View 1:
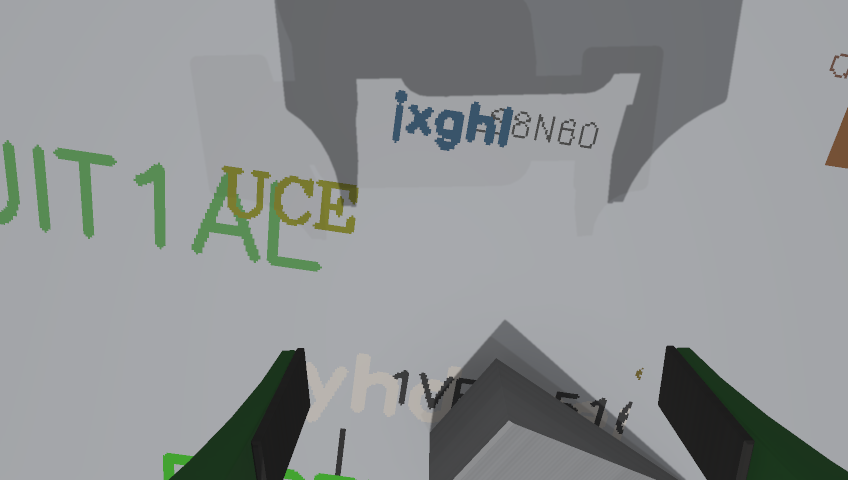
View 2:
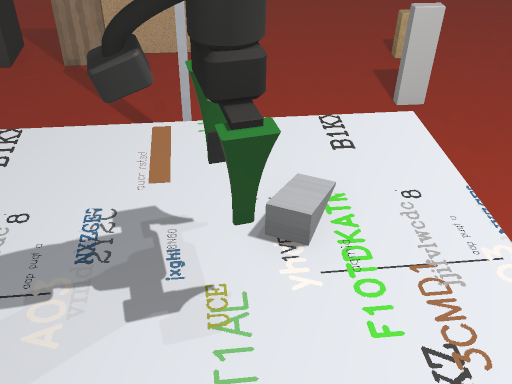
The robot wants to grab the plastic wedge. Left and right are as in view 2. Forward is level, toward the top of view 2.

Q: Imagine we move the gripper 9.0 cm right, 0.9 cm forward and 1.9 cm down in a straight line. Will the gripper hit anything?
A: No
